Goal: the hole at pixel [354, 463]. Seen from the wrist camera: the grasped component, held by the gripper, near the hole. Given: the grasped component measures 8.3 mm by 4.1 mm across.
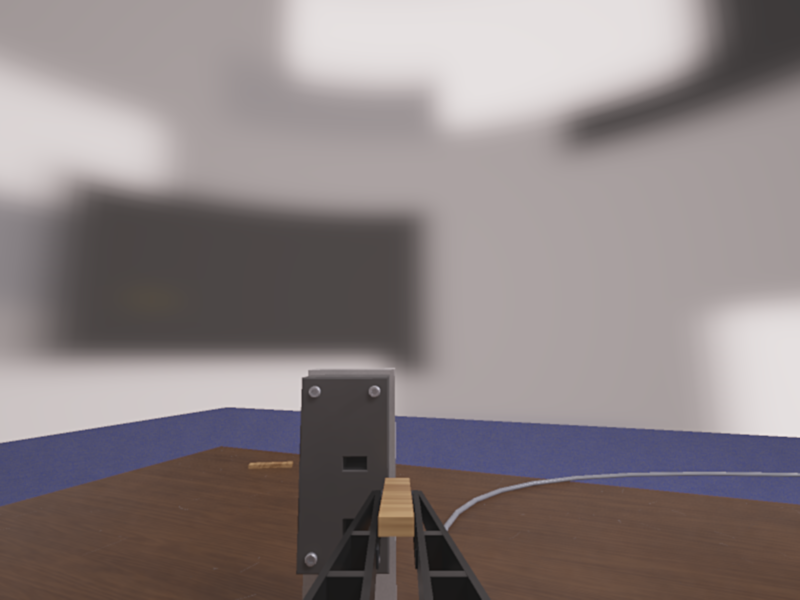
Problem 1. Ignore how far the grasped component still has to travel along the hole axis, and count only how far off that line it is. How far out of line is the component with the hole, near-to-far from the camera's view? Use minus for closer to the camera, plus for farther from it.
+2 mm
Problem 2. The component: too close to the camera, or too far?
Too far
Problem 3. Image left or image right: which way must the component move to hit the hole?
Image left
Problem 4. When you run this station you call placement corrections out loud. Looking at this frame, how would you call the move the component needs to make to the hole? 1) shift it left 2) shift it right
1
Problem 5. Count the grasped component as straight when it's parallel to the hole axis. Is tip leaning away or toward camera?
away
